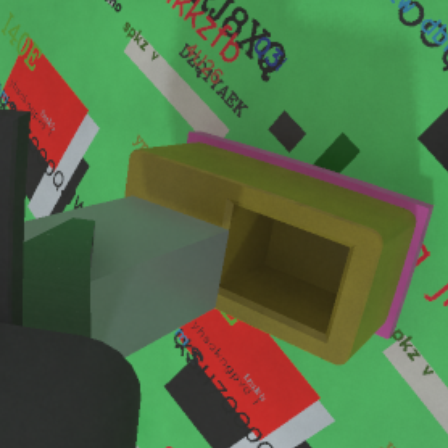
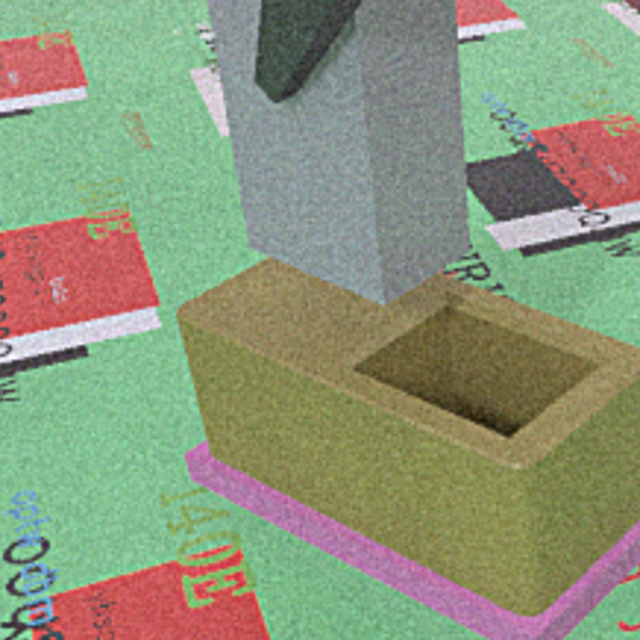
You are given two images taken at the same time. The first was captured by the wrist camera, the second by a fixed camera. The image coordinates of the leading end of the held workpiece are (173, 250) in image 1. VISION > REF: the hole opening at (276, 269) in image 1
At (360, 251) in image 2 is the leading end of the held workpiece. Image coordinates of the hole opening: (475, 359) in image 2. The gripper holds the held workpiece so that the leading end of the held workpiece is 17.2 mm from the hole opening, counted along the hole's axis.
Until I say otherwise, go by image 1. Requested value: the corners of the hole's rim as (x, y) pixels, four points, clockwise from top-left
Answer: (230, 204), (347, 248), (323, 336), (215, 287)

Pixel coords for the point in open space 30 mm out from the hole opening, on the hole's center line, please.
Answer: (228, 293)

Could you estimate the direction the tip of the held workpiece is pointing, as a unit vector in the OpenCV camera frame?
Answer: [0.52, -0.26, 0.81]

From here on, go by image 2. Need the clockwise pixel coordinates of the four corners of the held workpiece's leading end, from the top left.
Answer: (249, 249), (338, 201), (470, 253), (384, 307)

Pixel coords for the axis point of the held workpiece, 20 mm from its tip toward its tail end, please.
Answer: (350, 169)

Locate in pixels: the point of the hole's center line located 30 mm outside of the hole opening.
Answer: (464, 238)

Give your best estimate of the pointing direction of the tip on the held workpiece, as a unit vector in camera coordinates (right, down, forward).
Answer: [-0.03, 0.81, 0.59]

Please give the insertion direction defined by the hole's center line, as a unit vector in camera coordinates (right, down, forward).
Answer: [0.00, 0.81, 0.58]

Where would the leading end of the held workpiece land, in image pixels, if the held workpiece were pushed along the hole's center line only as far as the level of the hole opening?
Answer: (369, 316)

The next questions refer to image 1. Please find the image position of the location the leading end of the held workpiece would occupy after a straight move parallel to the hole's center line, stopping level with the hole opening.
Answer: (202, 239)

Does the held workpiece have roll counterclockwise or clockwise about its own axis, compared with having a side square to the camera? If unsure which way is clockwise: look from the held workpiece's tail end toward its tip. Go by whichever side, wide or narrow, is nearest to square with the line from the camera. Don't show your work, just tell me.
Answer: clockwise

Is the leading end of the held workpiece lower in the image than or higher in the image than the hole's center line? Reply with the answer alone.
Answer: higher

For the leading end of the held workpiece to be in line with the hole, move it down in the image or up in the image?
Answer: down

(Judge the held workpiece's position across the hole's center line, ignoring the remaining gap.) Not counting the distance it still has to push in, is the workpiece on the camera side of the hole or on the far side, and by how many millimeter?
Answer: On the far side, 24.8 mm.

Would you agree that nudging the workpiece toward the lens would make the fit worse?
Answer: No

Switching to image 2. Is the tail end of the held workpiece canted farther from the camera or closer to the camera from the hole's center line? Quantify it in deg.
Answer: 1 degree closer
